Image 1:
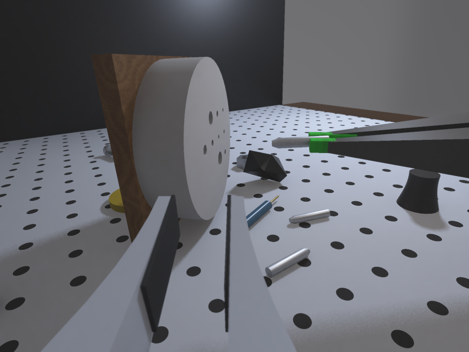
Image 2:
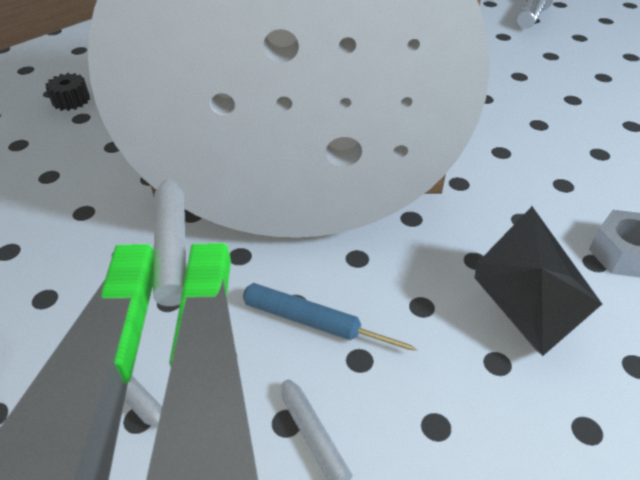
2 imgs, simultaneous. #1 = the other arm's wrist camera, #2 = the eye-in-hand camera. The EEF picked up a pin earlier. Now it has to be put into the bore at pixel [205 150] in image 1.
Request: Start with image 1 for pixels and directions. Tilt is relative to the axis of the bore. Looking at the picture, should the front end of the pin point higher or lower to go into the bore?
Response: higher

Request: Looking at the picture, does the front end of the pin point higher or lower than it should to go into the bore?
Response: lower

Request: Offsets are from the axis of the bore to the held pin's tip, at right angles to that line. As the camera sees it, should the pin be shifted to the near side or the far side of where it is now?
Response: the far side

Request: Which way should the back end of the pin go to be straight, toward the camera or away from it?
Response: Toward the camera, by 9.2°.

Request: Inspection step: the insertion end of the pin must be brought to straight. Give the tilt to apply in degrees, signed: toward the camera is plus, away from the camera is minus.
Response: -9.2°

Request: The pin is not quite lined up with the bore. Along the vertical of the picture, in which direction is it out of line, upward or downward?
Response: Upward

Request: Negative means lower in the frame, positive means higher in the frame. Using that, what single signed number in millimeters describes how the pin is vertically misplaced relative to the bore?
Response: +6 mm

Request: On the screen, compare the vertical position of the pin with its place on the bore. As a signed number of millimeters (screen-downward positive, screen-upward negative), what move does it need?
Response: +6 mm
